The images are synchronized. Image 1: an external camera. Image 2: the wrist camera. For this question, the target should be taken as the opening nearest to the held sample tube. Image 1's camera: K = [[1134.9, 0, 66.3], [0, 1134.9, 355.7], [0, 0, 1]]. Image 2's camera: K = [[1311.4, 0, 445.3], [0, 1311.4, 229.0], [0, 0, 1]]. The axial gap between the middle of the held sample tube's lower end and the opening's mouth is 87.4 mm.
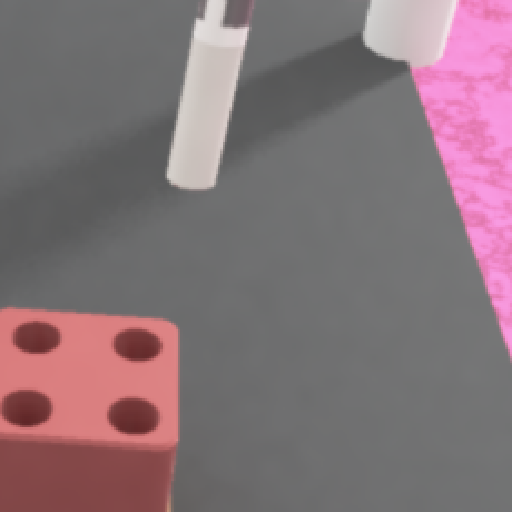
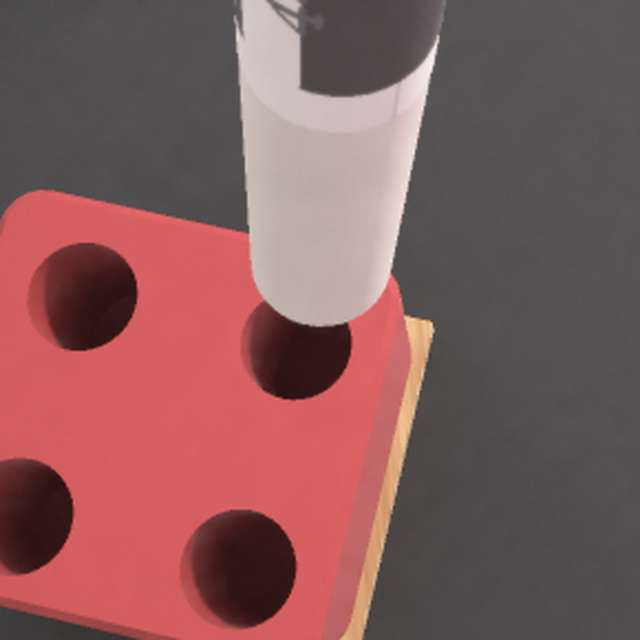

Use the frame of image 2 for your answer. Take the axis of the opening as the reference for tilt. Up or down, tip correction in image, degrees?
Up 8.5°
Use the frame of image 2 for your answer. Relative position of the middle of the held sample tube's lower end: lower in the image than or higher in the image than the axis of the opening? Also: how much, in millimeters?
3.8 mm lower
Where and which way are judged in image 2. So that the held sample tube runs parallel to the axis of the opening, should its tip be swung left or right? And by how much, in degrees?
6.9° right
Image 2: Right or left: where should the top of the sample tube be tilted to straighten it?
left
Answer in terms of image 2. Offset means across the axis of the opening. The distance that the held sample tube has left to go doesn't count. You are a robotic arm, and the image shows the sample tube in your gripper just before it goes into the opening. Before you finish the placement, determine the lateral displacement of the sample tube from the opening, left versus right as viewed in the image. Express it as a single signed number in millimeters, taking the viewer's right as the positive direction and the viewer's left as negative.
+13.9 mm
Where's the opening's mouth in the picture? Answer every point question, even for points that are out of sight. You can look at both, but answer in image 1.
[137, 344]
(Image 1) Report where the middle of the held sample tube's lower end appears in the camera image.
[190, 181]
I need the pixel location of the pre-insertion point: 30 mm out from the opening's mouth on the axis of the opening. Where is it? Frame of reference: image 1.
[142, 292]
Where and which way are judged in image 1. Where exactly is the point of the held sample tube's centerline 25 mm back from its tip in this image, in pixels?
[202, 120]
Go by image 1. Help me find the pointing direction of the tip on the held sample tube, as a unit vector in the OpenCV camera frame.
[-0.13, 0.83, 0.54]
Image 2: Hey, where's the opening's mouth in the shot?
[296, 344]
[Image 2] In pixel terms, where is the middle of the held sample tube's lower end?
[321, 262]
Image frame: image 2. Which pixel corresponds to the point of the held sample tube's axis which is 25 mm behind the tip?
[326, 184]
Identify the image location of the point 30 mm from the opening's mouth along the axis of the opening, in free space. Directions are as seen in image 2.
[276, 315]
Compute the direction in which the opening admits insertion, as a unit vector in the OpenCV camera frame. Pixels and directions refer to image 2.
[0.01, 0.25, 0.97]
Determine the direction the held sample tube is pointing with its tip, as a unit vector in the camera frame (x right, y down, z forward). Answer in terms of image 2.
[-0.11, 0.39, 0.91]
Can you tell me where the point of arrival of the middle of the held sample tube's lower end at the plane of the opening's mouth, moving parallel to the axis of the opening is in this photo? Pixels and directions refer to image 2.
[364, 362]
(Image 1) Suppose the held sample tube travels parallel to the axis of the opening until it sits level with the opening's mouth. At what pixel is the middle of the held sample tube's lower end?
[169, 348]
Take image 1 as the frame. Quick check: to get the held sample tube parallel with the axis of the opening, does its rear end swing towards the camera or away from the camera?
towards
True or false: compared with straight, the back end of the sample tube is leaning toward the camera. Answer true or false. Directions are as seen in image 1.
false
